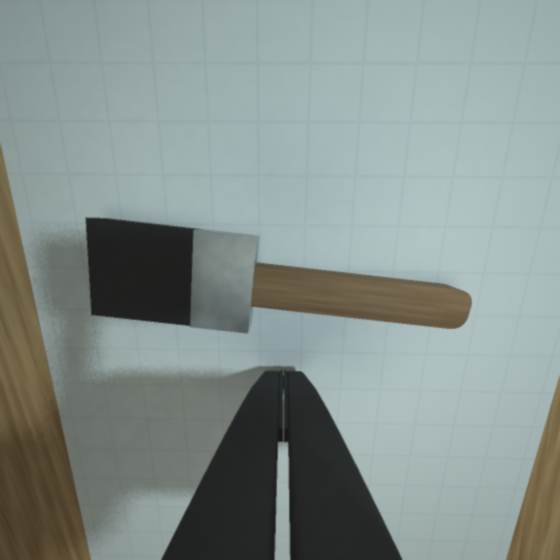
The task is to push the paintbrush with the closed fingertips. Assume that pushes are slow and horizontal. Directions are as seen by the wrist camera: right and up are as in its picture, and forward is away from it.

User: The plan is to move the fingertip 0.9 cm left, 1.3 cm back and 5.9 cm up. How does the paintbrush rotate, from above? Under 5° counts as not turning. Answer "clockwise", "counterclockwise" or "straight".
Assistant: counterclockwise
